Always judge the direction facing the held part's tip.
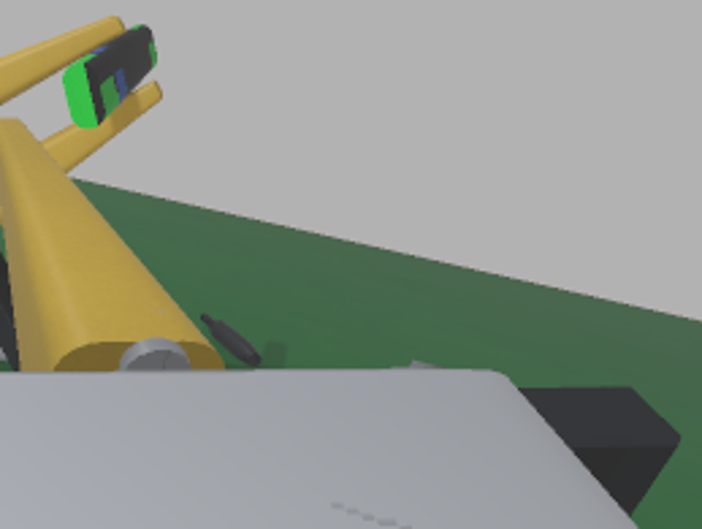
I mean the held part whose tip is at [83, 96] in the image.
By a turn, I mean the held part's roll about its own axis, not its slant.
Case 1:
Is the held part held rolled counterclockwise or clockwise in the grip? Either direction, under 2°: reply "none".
Clockwise

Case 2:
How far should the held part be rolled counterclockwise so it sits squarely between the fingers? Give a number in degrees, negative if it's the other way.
18
